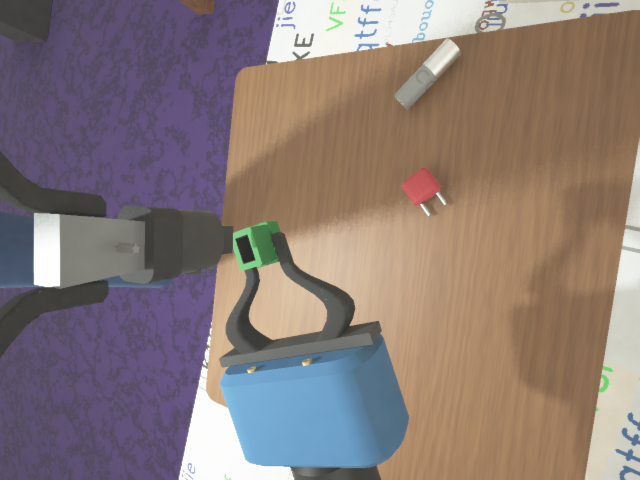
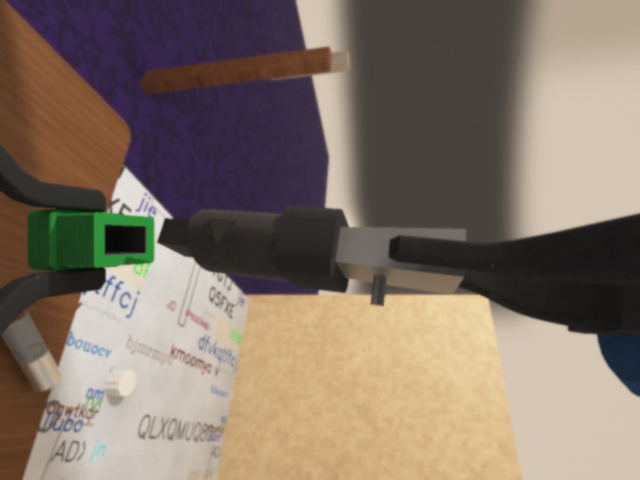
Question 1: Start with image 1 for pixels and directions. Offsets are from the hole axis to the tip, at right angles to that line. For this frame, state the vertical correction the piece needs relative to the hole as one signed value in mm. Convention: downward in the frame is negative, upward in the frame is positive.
-7.1 mm
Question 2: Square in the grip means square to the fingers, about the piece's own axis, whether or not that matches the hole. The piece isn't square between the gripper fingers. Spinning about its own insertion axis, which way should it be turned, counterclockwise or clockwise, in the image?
counterclockwise
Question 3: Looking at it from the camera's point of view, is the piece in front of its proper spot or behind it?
behind
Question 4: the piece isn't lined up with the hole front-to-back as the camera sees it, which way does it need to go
forward, toward the camera
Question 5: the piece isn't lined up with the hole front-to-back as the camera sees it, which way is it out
back, away from the camera
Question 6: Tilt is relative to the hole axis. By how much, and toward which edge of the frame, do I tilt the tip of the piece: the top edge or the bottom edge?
5° toward the top edge
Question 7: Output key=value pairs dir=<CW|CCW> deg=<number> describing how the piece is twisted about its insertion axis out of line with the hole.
dir=CW deg=20
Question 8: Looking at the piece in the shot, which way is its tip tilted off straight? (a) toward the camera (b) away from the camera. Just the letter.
b
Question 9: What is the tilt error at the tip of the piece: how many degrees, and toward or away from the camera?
4° away from the camera
